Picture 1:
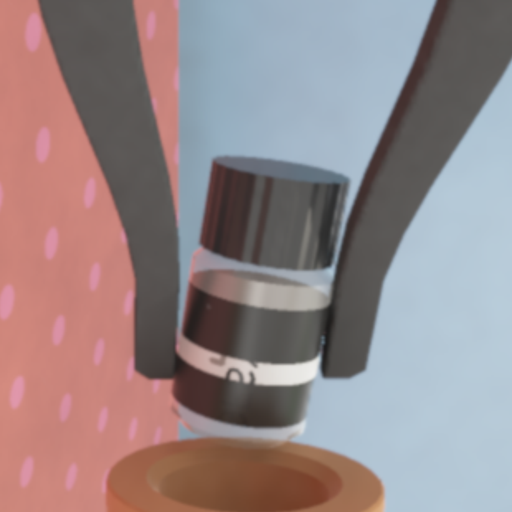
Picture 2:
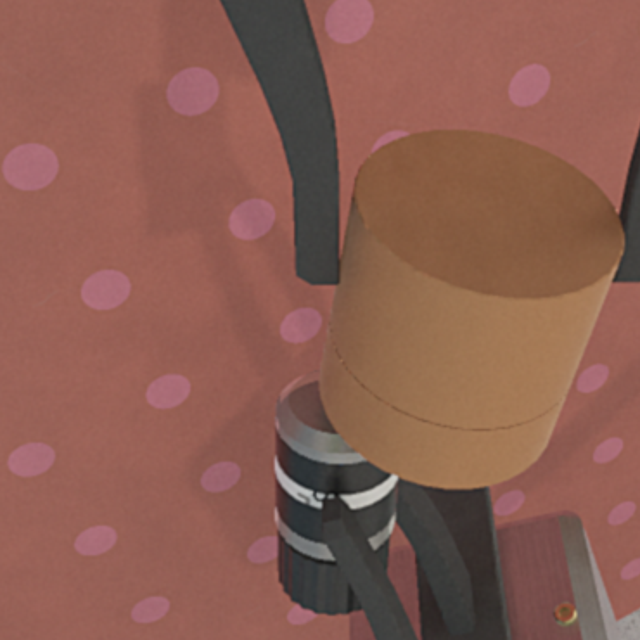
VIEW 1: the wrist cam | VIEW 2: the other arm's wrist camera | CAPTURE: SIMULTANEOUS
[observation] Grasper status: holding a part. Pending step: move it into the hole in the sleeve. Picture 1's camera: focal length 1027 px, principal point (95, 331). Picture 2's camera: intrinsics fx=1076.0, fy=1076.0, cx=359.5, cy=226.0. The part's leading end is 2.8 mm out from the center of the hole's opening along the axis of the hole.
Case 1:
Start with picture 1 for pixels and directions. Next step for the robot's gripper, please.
Tilt the part's tail end 8° left and 5° away from the camera, pivoting on its leading end. Move the part 1.4 mm right and 14.9 mm toward the camera. Then slide it straight in.

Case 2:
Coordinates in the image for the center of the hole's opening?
(243, 477)

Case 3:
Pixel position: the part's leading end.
(234, 425)

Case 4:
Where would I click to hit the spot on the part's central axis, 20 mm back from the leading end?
(257, 298)

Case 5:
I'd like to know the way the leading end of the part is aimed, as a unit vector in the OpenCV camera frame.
[-0.13, 0.94, 0.30]

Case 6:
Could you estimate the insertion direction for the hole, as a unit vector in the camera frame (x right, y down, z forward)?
[0.01, 0.98, 0.20]

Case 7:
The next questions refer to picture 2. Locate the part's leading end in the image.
(340, 399)

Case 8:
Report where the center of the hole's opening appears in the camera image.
(436, 393)

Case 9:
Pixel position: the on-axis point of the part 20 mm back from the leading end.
(336, 492)

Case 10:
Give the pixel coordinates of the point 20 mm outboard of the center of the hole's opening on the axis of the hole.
(413, 473)

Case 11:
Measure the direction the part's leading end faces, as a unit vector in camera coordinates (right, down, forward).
[0.04, -0.86, -0.51]

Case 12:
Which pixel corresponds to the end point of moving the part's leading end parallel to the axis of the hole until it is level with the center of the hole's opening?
(342, 387)

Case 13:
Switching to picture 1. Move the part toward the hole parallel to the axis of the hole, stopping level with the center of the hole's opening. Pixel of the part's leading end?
(233, 443)

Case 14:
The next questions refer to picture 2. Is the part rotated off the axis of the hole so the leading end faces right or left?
Left
